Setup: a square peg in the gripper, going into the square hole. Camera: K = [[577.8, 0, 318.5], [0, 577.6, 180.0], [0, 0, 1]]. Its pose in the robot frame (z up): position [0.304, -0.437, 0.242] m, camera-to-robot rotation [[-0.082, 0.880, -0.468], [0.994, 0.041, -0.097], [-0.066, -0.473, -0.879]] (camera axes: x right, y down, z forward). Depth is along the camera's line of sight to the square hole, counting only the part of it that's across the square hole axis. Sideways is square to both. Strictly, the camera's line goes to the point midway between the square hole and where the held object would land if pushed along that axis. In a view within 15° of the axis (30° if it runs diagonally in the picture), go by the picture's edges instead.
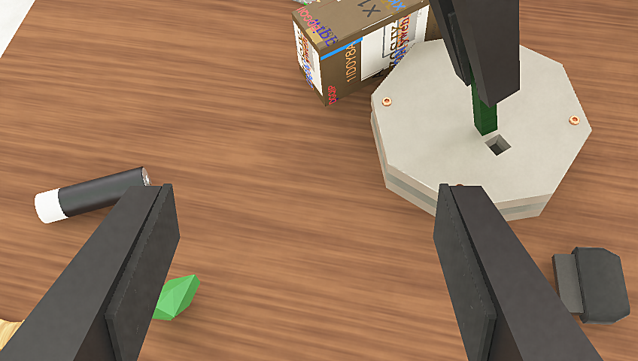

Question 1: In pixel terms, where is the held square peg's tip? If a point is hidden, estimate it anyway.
(485, 127)
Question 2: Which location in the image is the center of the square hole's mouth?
(497, 144)
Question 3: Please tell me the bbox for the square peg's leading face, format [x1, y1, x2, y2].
[474, 118, 497, 136]
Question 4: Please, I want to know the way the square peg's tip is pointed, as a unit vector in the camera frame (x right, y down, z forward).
[0.26, 0.57, 0.78]
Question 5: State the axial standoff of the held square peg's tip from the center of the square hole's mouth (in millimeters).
2.7 mm
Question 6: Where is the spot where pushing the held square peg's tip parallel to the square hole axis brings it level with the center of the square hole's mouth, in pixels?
(484, 130)
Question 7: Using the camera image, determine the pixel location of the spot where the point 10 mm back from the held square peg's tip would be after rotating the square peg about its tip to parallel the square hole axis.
(490, 114)
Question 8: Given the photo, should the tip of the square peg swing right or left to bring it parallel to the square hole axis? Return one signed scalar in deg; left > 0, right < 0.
13.7
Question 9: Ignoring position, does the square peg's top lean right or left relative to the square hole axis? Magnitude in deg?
left, 13.7°
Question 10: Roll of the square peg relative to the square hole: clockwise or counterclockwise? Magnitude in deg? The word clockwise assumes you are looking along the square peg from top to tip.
clockwise, 12.0°
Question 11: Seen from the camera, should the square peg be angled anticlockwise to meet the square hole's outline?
Yes
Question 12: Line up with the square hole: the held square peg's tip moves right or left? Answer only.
right
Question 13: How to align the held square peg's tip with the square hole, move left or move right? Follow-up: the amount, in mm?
right, 7.3 mm
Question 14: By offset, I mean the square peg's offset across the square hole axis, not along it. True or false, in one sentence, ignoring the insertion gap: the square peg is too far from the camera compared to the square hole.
True, it is too far from the camera.
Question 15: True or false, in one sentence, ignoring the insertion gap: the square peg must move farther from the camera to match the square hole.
False, it must not move farther from the camera.
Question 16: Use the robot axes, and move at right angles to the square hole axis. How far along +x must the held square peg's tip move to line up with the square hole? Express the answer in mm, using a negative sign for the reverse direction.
7.0
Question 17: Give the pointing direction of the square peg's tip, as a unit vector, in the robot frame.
[0.12, 0.21, -0.97]
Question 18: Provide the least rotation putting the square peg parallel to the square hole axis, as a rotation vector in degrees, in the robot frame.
[-12, 7, 0]
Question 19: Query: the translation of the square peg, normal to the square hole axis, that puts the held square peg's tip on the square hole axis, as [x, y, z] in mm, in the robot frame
[7.0, 5.3, 0.0]
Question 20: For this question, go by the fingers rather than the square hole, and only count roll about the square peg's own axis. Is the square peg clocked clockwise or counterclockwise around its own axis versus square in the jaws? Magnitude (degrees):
clockwise, 5.7°
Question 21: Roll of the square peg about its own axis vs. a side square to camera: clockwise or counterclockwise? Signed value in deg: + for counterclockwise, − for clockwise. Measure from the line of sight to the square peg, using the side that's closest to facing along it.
24.7
